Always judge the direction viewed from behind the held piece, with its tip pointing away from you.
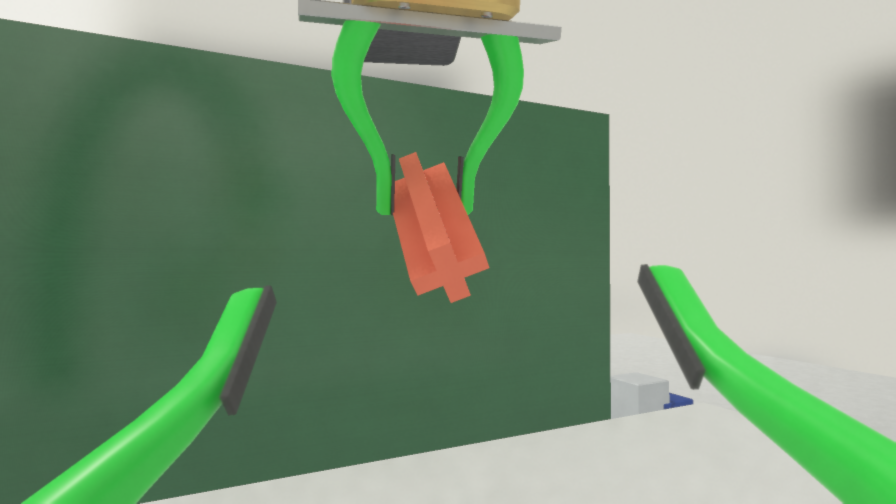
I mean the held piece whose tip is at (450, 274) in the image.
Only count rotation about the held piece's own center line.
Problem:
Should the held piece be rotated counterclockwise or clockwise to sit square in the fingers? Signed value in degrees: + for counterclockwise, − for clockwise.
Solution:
+26
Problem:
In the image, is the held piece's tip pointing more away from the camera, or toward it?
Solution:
toward
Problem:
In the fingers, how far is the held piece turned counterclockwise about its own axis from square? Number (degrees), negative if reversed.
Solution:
-26
